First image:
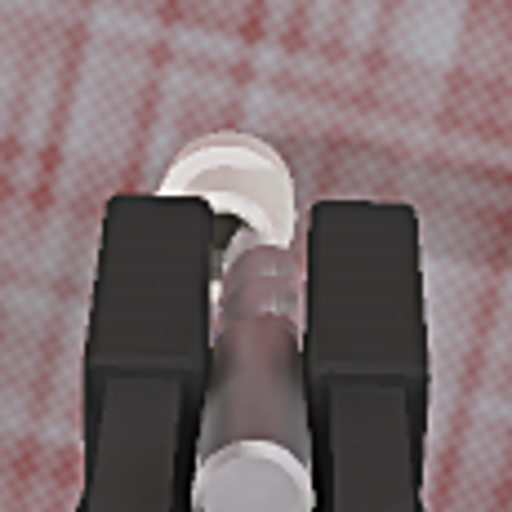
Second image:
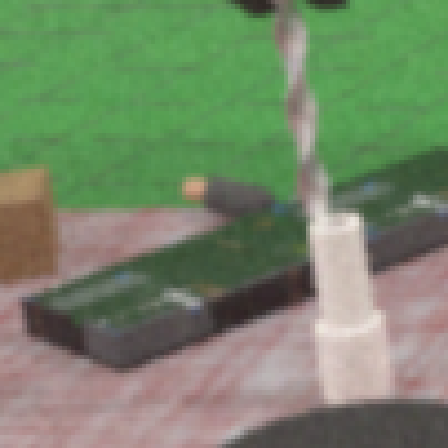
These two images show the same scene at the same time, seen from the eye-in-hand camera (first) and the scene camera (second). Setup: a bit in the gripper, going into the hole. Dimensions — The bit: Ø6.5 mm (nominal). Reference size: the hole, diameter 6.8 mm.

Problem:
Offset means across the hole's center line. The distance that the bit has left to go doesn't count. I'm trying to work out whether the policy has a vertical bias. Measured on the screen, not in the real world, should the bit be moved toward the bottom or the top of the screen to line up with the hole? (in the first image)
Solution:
Top
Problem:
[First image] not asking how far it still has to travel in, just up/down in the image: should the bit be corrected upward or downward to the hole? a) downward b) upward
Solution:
b
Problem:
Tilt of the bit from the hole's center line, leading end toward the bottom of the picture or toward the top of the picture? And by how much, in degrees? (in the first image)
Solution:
0.0°
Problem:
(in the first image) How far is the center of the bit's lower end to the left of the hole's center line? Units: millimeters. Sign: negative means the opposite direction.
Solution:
-4
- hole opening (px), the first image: (220, 247)
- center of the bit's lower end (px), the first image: (259, 258)
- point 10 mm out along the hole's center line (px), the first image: (217, 264)
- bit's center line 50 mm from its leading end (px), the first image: (256, 372)
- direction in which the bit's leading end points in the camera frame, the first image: [0.01, -0.11, 0.99]
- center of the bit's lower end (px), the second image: (316, 215)
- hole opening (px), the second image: (334, 222)
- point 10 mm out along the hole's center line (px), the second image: (327, 175)
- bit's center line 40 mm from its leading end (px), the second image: (289, 27)
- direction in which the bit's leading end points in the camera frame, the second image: [0.11, 0.97, 0.20]
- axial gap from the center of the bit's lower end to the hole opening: 2 mm
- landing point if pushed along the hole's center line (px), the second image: (317, 222)
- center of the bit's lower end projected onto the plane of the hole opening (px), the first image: (259, 255)
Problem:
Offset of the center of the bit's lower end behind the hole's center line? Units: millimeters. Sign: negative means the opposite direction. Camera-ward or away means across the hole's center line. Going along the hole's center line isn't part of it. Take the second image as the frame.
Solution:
1
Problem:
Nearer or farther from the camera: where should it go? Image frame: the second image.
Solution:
nearer
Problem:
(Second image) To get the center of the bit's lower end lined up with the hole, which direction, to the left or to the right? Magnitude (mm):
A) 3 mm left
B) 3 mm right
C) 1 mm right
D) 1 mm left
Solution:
B
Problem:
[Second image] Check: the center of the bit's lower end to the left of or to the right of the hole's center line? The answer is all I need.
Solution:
left
